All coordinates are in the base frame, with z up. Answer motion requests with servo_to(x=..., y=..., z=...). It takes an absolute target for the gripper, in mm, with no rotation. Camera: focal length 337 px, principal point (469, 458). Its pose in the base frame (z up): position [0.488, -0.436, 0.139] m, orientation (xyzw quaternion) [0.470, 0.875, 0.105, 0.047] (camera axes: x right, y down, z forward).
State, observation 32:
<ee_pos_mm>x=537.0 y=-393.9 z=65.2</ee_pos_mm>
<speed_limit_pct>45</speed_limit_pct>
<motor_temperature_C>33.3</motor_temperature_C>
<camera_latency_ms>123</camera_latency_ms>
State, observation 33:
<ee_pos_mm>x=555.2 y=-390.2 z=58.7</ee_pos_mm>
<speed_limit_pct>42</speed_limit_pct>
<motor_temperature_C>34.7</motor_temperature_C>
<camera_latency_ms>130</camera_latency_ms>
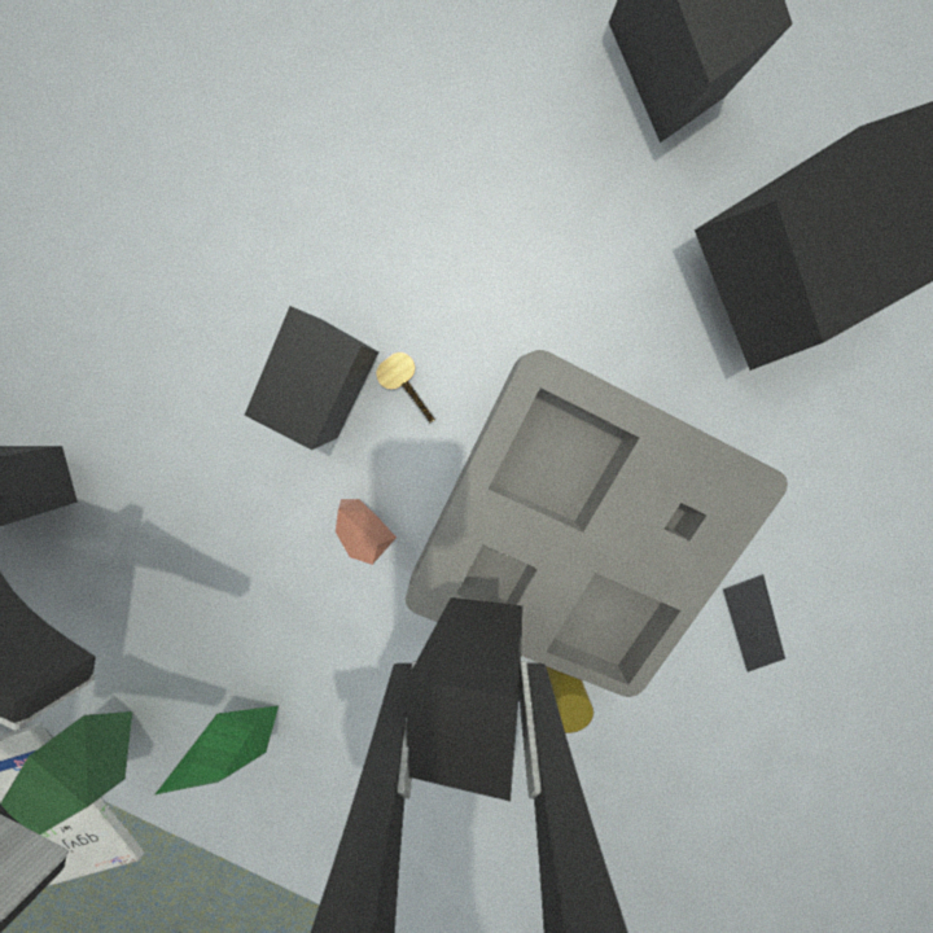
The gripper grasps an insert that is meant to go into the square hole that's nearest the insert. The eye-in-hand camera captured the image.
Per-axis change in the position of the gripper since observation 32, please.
x=18.2 y=3.7 z=-6.5
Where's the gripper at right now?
x=555.2 y=-390.2 z=58.7
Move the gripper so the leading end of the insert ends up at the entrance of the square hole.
servo_to(x=548.7, y=-386.9, z=33.2)
